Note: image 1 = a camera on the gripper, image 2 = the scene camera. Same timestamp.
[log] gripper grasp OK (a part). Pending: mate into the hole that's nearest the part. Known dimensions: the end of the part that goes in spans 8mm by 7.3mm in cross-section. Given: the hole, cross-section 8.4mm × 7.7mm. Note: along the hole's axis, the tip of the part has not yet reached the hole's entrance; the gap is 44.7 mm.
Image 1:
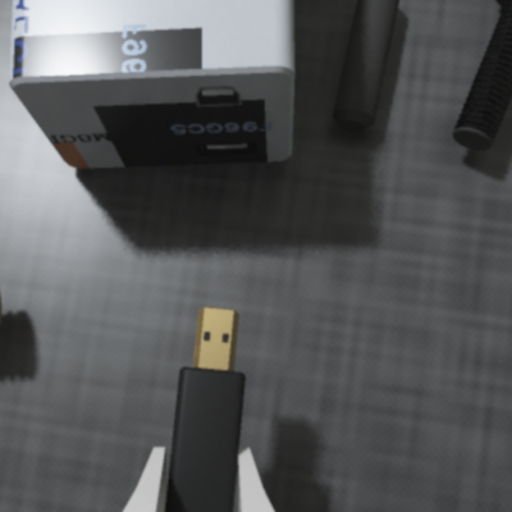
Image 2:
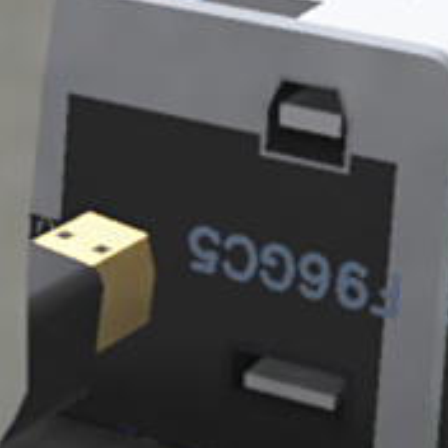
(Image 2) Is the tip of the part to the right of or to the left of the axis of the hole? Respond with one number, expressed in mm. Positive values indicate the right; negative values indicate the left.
0.0

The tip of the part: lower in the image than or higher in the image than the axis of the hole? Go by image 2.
lower

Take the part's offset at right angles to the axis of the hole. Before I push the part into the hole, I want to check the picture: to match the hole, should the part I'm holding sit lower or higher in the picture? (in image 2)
higher

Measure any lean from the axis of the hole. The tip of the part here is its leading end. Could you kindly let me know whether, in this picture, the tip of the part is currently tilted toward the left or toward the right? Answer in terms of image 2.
The tip is tilted toward the right.

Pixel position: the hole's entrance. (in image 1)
(217, 96)

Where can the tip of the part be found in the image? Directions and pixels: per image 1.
(219, 311)

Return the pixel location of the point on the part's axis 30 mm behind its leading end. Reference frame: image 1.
(203, 466)

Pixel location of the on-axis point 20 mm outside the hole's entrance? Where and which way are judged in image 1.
(218, 189)

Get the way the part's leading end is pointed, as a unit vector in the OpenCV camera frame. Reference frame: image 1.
[0.10, -0.98, 0.16]

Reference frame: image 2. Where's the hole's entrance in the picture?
(307, 122)

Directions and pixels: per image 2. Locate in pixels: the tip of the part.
(114, 264)

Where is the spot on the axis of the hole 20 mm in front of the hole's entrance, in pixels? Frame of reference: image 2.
(229, 176)

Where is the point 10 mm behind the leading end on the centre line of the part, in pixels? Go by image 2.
(48, 300)

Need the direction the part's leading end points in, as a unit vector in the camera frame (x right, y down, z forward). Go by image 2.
[0.56, -0.08, 0.82]

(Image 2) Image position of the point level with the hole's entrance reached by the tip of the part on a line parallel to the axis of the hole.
(306, 128)

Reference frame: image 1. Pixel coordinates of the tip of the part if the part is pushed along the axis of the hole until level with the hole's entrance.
(218, 97)
